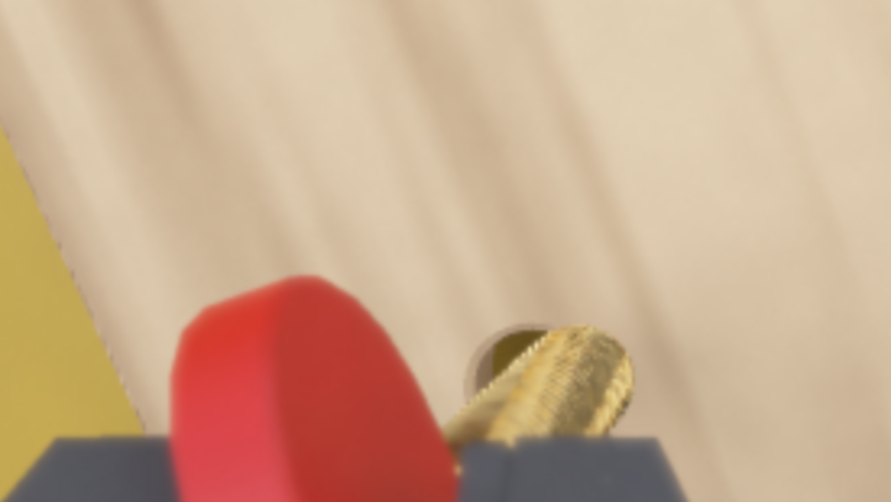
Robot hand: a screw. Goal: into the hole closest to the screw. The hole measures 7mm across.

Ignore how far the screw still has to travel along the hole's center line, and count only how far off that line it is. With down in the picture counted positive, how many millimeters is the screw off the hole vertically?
-2 mm

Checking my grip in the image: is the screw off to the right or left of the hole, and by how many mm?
Right, 4 mm

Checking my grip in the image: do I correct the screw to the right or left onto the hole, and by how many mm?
Left, 4 mm

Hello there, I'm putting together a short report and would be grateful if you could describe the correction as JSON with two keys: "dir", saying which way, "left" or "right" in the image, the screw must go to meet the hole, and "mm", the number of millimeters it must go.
{"dir": "left", "mm": 4}

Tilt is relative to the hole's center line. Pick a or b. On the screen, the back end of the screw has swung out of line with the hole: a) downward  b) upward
b

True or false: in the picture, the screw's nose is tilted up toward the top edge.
False

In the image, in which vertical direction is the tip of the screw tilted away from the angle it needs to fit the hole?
Down
